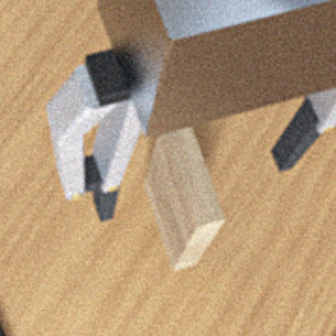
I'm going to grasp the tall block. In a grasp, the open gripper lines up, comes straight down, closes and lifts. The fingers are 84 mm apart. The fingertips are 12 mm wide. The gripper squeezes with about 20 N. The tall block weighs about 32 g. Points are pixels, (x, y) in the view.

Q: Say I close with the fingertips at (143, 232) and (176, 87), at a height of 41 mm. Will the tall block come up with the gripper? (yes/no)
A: no
